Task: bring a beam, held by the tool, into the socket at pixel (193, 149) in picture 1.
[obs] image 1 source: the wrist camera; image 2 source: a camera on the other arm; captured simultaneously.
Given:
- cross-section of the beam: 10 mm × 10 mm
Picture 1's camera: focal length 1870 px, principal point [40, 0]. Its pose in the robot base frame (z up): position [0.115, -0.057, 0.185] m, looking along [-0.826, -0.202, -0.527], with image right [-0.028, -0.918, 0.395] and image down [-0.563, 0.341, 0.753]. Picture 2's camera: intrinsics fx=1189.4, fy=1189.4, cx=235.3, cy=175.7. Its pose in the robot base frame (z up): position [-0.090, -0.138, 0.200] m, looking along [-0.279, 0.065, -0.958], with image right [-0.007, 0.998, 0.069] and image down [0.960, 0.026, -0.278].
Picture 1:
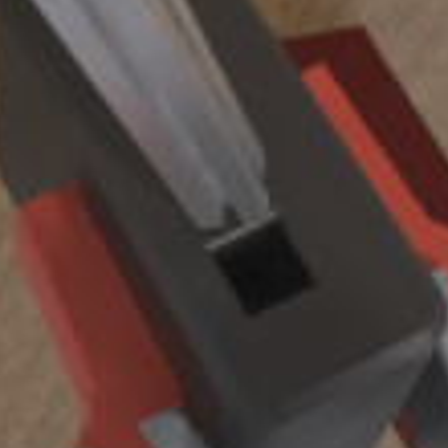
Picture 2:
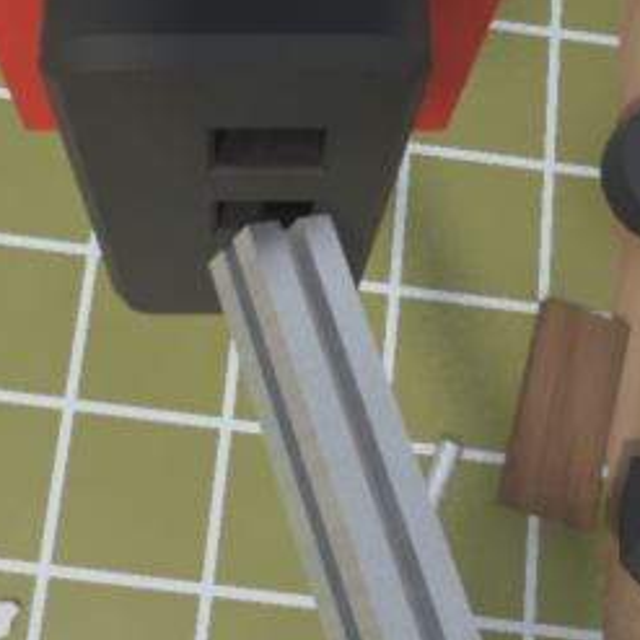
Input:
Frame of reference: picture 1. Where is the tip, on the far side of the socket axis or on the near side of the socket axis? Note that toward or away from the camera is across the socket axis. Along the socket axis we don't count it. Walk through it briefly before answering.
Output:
Picture 1: tip at [231, 190], socket at [193, 149]
Picture 2: tip at [268, 239], socket at [264, 219]
Let g be the gap along the axis, d the offset away from picture 1's camera, and s the offset to the right in picture 1
s ≈ 6.6 mm
In picture 1 it looks -4.6 mm out along the axis: 0.43 g + 0.9 d - 0.03 s = -4.6
In picture 2 it looks 2.1 mm out along the axis: 0.94 g + 0.25 d - 0.23 s = 2.1
Solving: g = 5.9 mm, d = -7.7 mm
Answer: near side

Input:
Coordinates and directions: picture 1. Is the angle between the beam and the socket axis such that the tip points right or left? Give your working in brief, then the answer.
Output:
Tip at [231, 190]
50 mm back along its center line: [164, 80]
If it were straight, that would be at [273, 20]
The difference has a component of 93.6 px left
At about 8.57 px/mm, that's 93.6 / 8.57 = 10.9 mm
Its rear end leans asin(10.9 / 50) = 13° that way, so its tip points right
Answer: right

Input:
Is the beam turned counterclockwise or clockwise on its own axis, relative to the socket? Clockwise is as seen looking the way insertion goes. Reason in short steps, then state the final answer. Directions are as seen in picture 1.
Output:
Across its tip, its midline runs from [196, 194] to [266, 186]
Matched to the socket, that would run from [201, 208] to [261, 171]
So it's rolled about 25° clockwise
Answer: clockwise

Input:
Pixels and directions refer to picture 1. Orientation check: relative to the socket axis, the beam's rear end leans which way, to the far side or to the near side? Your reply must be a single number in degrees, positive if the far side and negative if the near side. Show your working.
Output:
Tip at [231, 190]
50 mm back along its center line: [164, 80]
If it were straight, that would be at [273, 20]
The difference has a component of 73.5 px to the near side
At about 7.5 px/mm, that's 73.5 / 7.5 = 9.8 mm
Its rear end leans asin(9.8 / 50) = 11° that way, so its tip points to the far side
Answer: -11
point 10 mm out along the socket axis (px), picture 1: [199, 119]
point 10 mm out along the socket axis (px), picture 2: [265, 303]
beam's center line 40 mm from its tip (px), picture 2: [396, 623]
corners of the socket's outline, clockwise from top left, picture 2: [216, 203], [315, 203], [309, 235], [217, 235]
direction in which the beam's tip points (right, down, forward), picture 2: [-0.29, -0.89, 0.36]
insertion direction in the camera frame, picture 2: [0.00, -0.93, 0.37]
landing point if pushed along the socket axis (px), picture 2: [267, 188]
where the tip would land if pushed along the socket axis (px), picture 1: [227, 206]

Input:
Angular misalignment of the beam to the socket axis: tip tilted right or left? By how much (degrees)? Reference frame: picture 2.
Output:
left, 17°

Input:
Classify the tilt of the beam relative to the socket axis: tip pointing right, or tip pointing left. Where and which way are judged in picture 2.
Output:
left
